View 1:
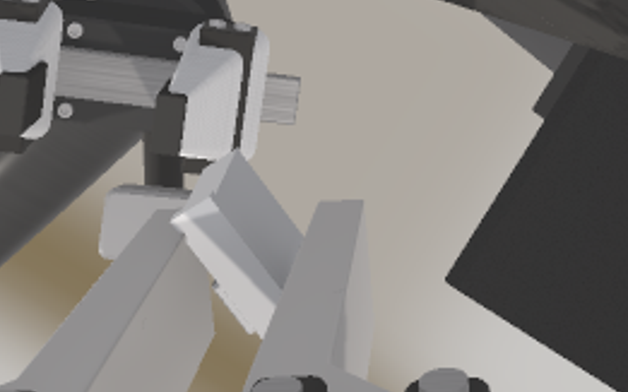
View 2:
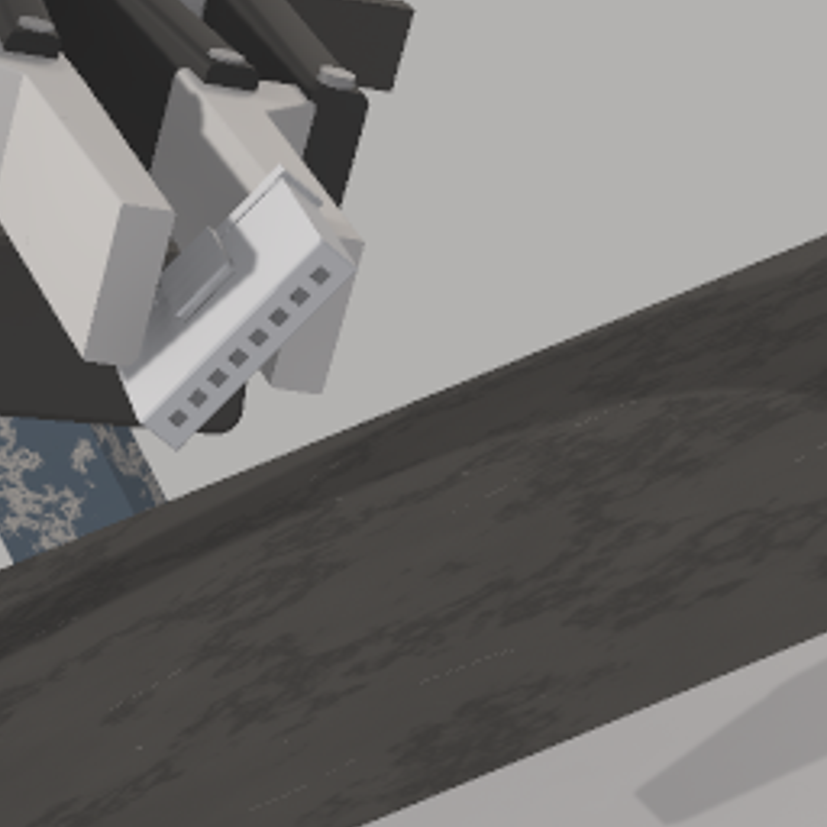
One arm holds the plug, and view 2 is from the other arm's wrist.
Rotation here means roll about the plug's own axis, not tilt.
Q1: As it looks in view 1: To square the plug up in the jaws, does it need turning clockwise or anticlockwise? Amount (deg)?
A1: 29° clockwise
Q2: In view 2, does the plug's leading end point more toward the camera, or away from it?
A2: toward
